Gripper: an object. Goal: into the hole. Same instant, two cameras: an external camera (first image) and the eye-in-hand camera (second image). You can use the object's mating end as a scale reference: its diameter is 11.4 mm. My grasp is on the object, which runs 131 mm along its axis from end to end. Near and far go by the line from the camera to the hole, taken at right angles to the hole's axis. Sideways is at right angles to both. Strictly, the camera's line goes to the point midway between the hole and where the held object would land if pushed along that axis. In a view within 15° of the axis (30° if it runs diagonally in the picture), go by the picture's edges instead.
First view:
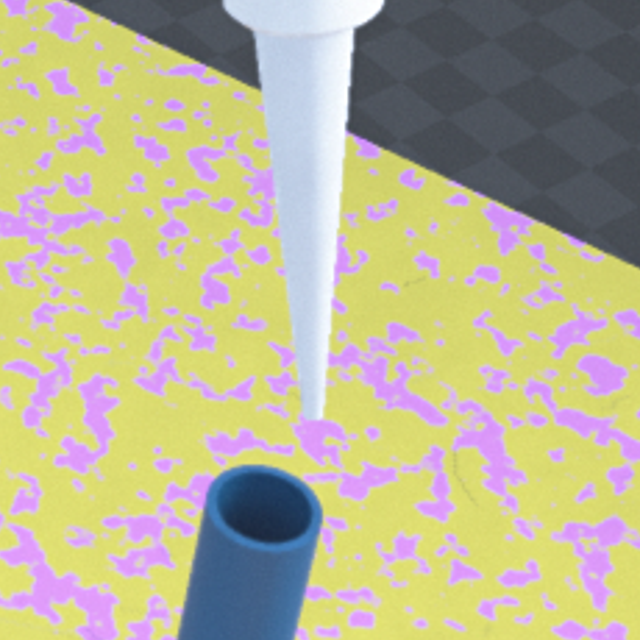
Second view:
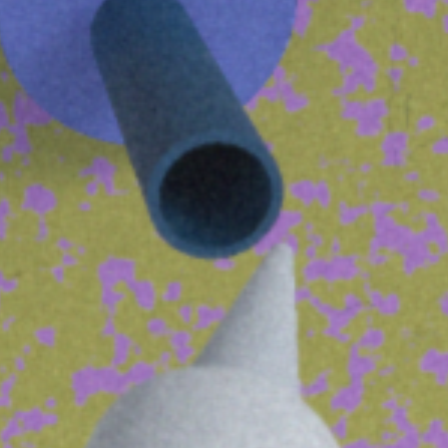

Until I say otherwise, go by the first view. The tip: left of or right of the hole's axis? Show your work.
Tip at [312, 415], hole at [264, 507]
Gap along the axis ≈ 18.4 mm
Pushed straight in, it lands at [288, 520]
Its miss has a component of 26.8 px right
Scale that way ≈ 8.4 px/mm
Offset = 26.8 / 8.4 = 3.2 mm
Answer: Right
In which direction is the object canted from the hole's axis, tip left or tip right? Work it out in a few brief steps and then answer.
Tip at [312, 415]
50 mm back along its center line: [303, 40]
If it were straight, that would be at [385, 97]
The difference has a component of 92.7 px left
At about 9.19 px/mm, that's 92.7 / 9.19 = 10.1 mm
Its rear end leans asin(10.1 / 50) = 12° that way, so its tip points right
Answer: Right
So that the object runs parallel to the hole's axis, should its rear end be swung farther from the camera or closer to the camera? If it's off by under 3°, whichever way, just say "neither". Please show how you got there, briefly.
If it were straight, the object would be seen about 46° from end-on
It's seen about 57° from end-on
Its rear end leans 57 - 46 = 11° farther from the camera, so its tip points closer to the camera
Answer: Closer
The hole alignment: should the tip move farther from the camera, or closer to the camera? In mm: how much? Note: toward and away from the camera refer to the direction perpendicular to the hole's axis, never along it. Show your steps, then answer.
The first view: tip at [312, 415], hole at [264, 507]
The second view: tip at [280, 254], hole at [215, 195]
Let g be the gap along the axis, d the offset away from the first view's camera, and s the offset to the right in the first view
s ≈ 3.2 mm
In the first view it looks 12.0 mm out along the axis: 0.7 g + 0.72 d = 12.0
In the second view it looks 7.6 mm out along the axis: 0.36 g - 0.93 d - 0.02 s = 7.6
Solving: g = 18.3 mm, d = -1.1 mm
Answer: 1.1 mm farther
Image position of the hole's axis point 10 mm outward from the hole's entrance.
[276, 450]
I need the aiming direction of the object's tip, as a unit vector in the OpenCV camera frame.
[0.11, 0.92, 0.39]
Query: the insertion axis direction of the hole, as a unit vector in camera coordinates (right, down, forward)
[-0.03, 0.80, 0.60]
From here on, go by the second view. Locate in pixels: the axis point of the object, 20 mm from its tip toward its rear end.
[261, 321]
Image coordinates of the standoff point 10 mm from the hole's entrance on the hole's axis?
[230, 228]
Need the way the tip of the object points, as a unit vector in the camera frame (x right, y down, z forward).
[0.27, -0.27, 0.92]
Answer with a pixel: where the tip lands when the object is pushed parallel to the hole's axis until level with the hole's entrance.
[247, 191]
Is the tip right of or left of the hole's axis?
Right
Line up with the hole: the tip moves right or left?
Left
